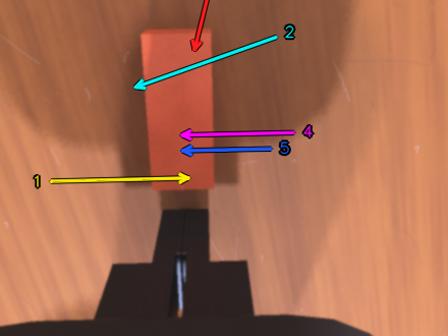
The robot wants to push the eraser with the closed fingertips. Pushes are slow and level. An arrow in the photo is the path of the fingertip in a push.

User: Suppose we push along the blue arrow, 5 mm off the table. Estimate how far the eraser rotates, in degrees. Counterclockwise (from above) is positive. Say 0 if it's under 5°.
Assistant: -31
